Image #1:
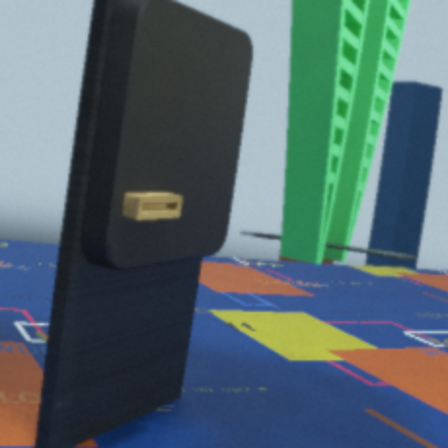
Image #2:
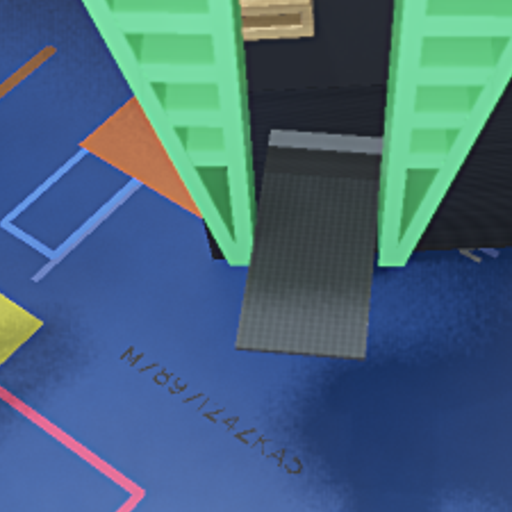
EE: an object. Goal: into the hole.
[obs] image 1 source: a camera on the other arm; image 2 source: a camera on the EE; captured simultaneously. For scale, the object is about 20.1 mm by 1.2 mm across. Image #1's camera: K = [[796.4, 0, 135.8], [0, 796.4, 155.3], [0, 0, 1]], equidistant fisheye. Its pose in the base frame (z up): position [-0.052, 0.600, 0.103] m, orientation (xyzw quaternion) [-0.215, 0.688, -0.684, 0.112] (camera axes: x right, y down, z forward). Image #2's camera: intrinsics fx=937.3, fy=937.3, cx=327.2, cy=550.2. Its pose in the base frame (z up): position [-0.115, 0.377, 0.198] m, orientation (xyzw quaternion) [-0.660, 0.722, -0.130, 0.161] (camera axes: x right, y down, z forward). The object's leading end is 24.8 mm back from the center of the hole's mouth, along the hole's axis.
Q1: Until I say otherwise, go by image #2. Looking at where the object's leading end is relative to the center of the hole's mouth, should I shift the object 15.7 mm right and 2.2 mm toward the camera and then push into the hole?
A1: No. That move goes the wrong way. Tilt the object's back end 5° right, pivoting on its tip. Twist it 4° counterclockwise, as seen from its back end. Move the object 15.7 mm left and 2.2 mm toward the camera. Then slide it straight in.
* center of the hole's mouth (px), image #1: [160, 207]
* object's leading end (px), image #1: [255, 233]
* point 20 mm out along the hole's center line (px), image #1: [221, 219]
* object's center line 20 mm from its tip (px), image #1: [316, 243]
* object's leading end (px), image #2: [327, 136]
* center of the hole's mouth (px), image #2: [243, 23]
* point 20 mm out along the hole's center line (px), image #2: [239, 102]
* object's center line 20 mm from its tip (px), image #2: [317, 220]
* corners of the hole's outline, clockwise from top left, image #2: [184, 21], [299, 14], [301, 26], [187, 32]
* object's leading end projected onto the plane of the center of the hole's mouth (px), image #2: [327, 38]
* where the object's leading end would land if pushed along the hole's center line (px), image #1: [183, 219]
